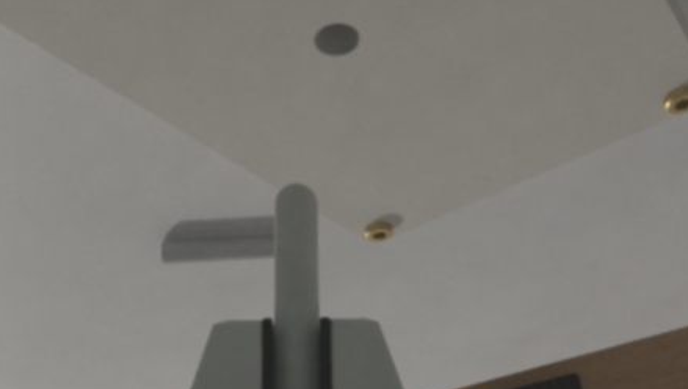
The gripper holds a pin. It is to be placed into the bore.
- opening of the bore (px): (337, 39)
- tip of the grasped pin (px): (296, 185)
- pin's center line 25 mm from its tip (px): (297, 376)
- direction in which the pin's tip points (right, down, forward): [-0.03, -0.94, 0.34]
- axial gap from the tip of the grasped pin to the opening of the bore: 16 mm
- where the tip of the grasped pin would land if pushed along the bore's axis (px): (290, 86)
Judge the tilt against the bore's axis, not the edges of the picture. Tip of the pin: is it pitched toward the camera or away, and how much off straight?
Toward, 6°
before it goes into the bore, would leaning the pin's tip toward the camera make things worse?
yes
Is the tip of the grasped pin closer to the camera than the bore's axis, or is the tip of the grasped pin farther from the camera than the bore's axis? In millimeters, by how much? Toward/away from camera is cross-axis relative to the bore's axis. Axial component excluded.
farther, 8 mm
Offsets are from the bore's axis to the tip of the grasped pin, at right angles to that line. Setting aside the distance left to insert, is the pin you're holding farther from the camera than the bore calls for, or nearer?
Farther
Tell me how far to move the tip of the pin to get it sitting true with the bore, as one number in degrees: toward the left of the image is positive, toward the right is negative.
3°
